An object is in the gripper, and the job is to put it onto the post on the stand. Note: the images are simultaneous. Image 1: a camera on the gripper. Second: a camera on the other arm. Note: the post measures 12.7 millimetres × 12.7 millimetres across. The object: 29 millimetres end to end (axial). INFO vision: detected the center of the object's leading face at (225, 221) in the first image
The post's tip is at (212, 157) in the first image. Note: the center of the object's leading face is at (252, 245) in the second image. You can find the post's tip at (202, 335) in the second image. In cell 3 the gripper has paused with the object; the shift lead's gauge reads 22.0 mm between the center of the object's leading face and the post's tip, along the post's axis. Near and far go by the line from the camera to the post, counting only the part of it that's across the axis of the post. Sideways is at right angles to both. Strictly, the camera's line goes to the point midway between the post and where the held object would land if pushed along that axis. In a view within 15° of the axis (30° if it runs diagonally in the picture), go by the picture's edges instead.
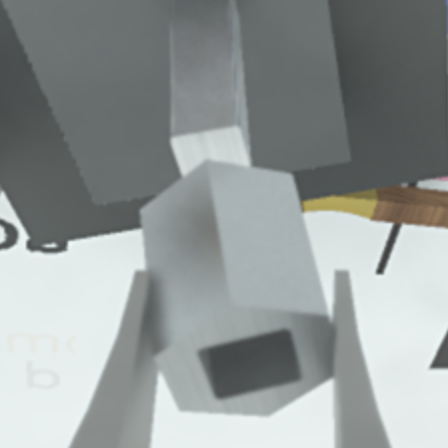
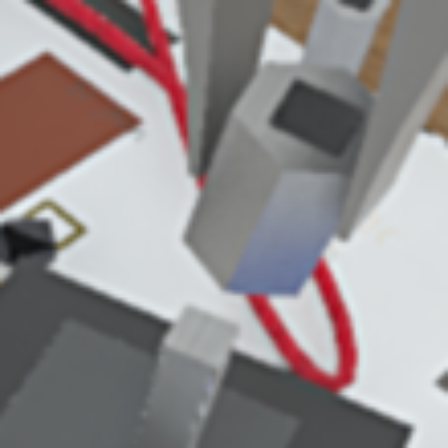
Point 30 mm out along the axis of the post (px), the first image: (217, 282)
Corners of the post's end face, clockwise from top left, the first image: (169, 137), (239, 125), (252, 176), (186, 188)
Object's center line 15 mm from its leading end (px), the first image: (237, 290)
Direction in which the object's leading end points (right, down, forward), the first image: [-0.18, -0.72, 0.67]
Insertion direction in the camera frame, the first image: [-0.09, -0.74, 0.67]
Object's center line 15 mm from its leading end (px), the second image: (283, 184)
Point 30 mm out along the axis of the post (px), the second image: (239, 225)
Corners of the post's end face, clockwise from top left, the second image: (187, 303), (242, 326), (218, 368), (161, 343)
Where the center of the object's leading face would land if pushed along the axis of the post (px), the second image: (224, 323)
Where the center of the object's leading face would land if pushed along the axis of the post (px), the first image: (220, 133)
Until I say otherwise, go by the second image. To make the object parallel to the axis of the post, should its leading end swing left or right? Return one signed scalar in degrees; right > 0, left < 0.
+5
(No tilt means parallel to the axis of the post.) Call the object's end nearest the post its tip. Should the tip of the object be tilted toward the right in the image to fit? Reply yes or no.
yes
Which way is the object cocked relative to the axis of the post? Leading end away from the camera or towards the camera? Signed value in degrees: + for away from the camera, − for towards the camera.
+1
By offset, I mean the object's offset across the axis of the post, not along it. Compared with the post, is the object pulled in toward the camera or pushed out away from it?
Pushed out
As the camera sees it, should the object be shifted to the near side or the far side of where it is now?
the near side
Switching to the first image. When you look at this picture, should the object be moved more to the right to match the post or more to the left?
left
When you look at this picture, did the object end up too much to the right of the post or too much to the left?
right
